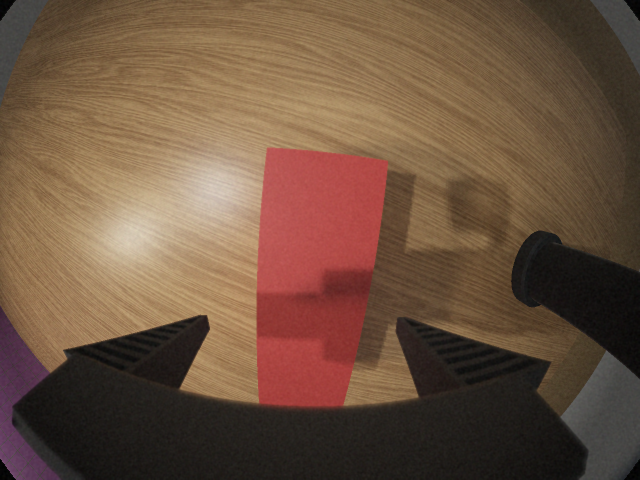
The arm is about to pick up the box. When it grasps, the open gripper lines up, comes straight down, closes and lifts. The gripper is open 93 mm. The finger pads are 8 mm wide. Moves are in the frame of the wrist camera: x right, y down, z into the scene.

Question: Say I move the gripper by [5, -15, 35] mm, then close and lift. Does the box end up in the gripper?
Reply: Yes.

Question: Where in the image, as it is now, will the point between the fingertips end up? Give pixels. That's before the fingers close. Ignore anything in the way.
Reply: [312, 282]

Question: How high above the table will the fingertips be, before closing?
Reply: 62 mm
